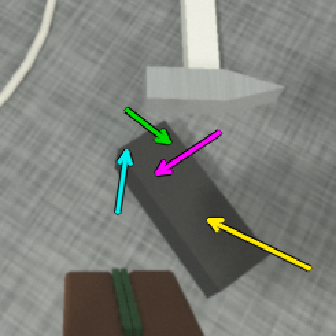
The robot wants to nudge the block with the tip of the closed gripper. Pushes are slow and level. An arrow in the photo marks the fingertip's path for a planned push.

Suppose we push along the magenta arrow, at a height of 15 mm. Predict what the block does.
It slides, and turns counterclockwise by about 40° (seen from above).
